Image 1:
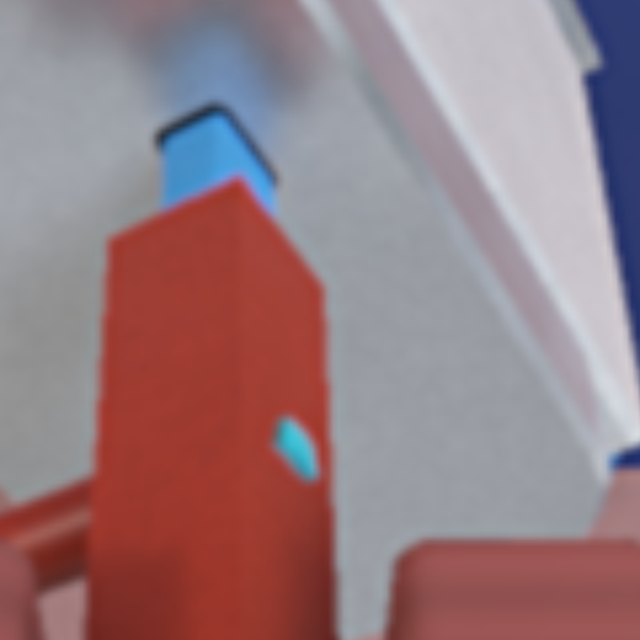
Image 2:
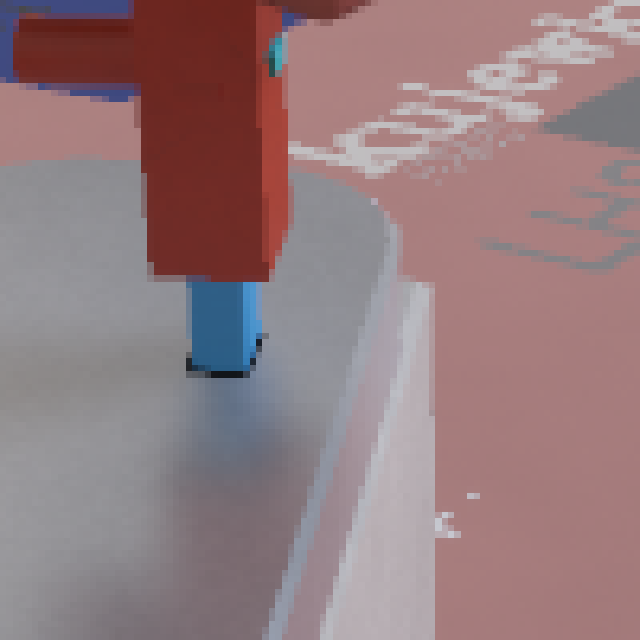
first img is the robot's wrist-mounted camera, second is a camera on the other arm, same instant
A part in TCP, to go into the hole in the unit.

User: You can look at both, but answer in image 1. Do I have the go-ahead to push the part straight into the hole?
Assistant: Yes. It's lined up and straight, so guide it straight in.
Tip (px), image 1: (219, 162)
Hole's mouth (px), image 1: (216, 161)
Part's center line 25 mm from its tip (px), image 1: (215, 560)
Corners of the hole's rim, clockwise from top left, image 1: (152, 137), (219, 103), (278, 185), (214, 215)
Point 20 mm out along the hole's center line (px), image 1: (215, 466)
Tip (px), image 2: (227, 349)
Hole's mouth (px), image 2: (224, 351)
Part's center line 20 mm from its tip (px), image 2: (210, 61)
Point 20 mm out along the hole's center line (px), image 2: (210, 64)
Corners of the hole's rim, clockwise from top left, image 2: (203, 327), (263, 330), (246, 376), (185, 372)
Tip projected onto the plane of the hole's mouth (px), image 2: (227, 351)
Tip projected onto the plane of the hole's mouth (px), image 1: (219, 160)
